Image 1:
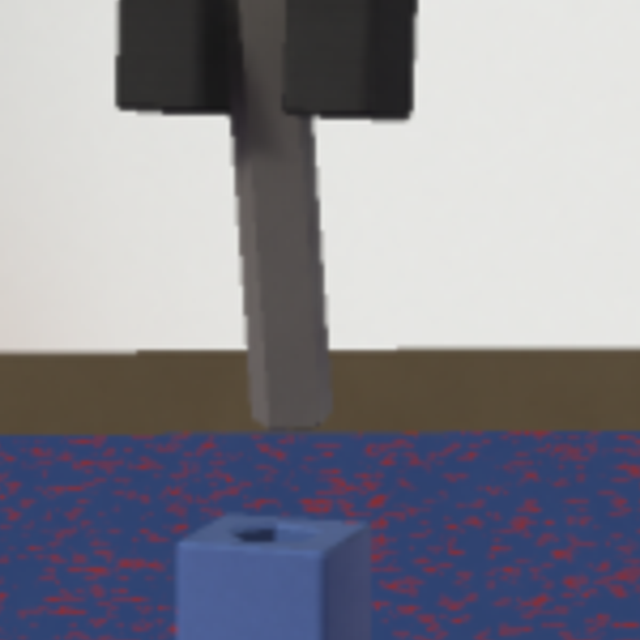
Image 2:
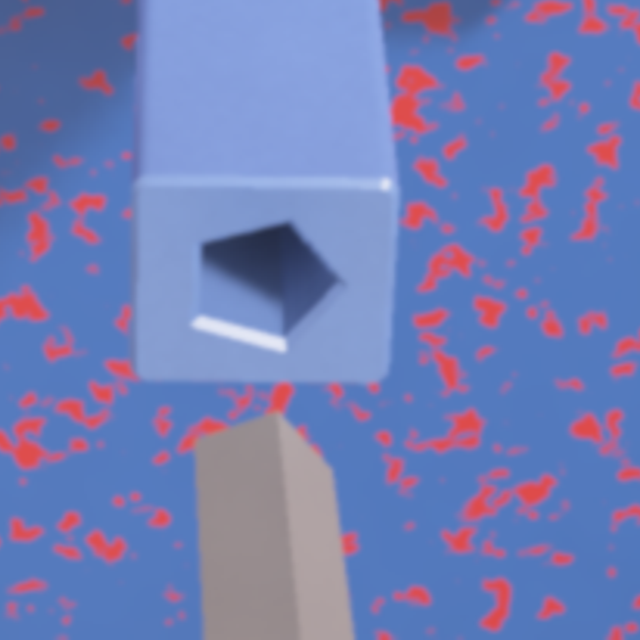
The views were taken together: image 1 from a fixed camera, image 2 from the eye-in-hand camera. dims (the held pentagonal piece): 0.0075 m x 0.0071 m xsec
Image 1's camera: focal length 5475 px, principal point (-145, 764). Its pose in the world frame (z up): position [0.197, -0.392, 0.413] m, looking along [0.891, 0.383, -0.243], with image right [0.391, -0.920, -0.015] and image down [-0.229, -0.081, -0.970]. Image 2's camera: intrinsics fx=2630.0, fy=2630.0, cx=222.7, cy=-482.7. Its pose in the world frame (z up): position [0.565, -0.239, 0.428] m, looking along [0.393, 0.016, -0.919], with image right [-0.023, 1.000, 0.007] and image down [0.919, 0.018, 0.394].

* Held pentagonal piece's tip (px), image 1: (293, 420)
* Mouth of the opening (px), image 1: (274, 532)
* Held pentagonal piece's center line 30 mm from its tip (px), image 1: (271, 99)
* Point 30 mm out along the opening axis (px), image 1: (275, 204)
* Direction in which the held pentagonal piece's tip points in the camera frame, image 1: [0.09, 0.93, 0.34]
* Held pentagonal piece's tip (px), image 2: (256, 471)
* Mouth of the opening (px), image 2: (262, 286)
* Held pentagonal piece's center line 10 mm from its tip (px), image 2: (267, 599)
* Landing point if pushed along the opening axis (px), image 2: (253, 344)
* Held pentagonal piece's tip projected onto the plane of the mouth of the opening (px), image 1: (292, 524)
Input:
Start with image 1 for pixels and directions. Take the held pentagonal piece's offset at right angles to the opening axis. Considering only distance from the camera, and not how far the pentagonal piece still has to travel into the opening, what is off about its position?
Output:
It is too far from the camera
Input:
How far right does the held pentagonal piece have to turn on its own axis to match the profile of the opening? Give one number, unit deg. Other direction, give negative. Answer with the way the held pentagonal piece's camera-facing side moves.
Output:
-4
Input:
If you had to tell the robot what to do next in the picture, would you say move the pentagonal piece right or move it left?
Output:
I'd say move it left.
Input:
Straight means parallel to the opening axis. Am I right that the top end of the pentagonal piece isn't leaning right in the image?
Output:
Yes
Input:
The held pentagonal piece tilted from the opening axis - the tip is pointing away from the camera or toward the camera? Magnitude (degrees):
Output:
Away, 6 degrees
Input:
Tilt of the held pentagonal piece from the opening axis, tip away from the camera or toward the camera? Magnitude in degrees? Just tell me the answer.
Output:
Away, 6 degrees
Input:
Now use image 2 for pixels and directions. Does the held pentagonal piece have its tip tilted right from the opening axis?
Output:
No
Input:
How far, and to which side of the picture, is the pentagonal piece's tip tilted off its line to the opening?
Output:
2° to the left
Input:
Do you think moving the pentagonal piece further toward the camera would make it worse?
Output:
No
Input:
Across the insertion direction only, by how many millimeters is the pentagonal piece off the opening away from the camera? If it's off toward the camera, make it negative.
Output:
+4 mm
